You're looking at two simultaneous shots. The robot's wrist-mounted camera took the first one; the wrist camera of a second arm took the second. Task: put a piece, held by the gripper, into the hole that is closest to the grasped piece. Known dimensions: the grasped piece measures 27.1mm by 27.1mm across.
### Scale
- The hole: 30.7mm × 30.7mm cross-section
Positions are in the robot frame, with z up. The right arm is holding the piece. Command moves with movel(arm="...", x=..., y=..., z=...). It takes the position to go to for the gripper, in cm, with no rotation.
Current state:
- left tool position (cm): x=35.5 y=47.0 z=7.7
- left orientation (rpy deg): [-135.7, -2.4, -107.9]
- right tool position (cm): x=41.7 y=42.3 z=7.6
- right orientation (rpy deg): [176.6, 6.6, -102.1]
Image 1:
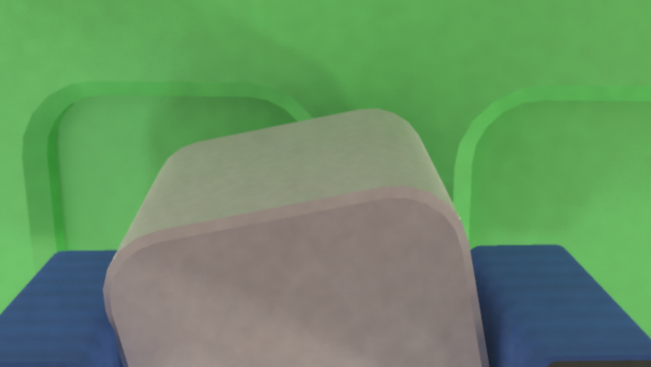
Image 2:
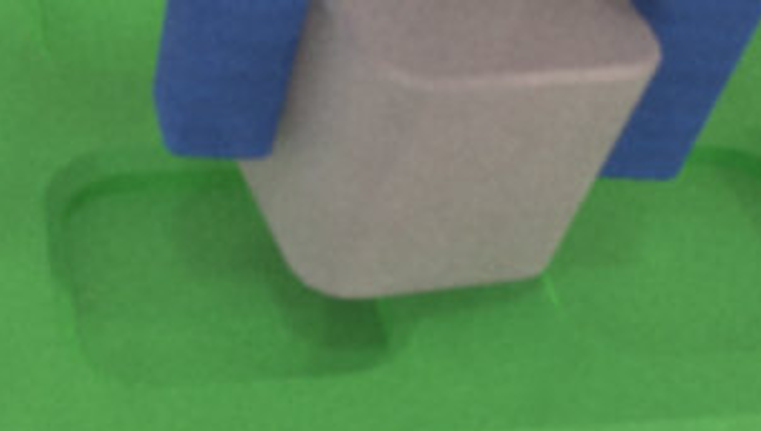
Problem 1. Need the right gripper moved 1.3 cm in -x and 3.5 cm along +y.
movel(arm="right", x=40.4, y=45.8, z=7.6)

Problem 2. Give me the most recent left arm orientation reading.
[-135.7, -2.4, -107.9]

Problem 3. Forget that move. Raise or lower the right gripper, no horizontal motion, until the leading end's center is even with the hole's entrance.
movel(arm="right", x=41.7, y=42.3, z=7.1)
